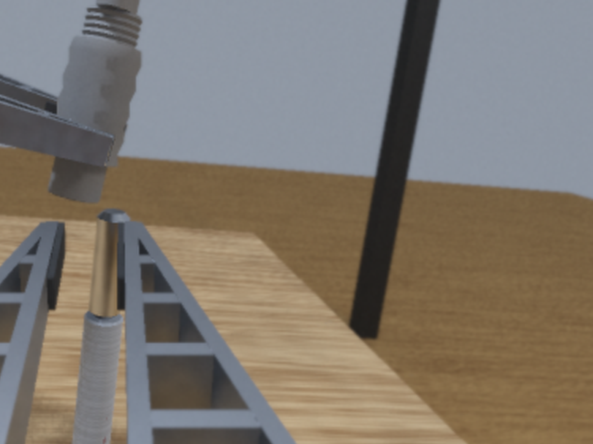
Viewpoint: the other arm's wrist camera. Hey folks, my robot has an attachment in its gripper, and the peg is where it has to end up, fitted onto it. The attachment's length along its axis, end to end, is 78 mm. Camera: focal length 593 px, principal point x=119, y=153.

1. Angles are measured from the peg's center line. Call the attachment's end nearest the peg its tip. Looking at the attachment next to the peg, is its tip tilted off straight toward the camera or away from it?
Its tip is tilted off toward the camera.
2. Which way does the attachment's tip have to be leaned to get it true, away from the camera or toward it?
Away
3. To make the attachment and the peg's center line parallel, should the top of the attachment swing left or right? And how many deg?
left, 7.5°
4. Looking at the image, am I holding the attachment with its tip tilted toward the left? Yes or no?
Yes
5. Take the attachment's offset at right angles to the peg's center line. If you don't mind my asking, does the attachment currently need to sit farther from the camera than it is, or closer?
closer
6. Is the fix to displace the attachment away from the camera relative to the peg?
No
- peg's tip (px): x=114, y=211
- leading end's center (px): x=73, y=196
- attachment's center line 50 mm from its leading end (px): x=111, y=29
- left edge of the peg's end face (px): x=104, y=210
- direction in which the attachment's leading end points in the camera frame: [-0.23, 0.97, 0.07]
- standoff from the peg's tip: 2.5 mm
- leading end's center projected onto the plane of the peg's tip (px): x=72, y=204
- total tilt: 9.2°
